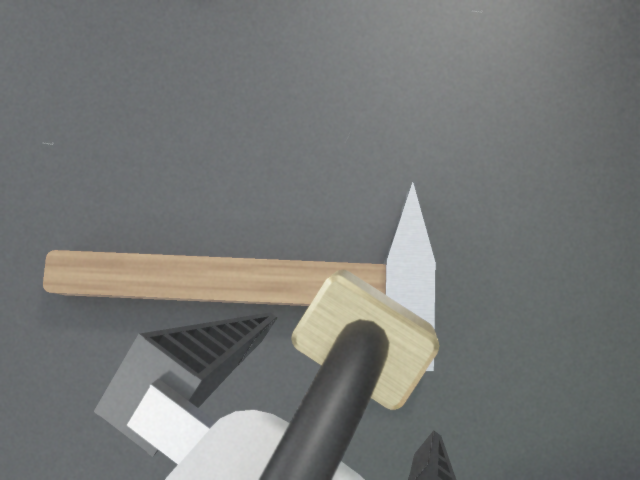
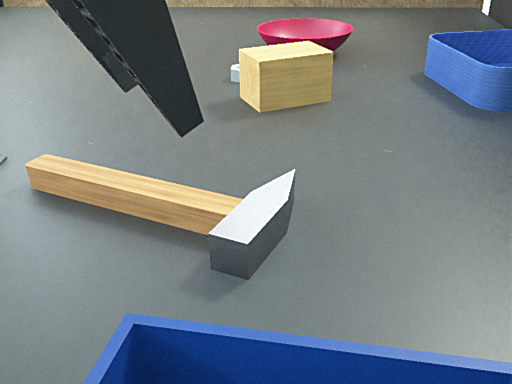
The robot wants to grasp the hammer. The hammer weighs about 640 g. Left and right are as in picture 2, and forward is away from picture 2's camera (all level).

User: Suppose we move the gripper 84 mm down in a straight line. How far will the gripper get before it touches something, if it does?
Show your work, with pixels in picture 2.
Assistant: Path of the gripper's tip: [159, 104] to [172, 226]
Height above the table: 115 mm to 31 mm
Nothing is in the way.
Answer: All the way
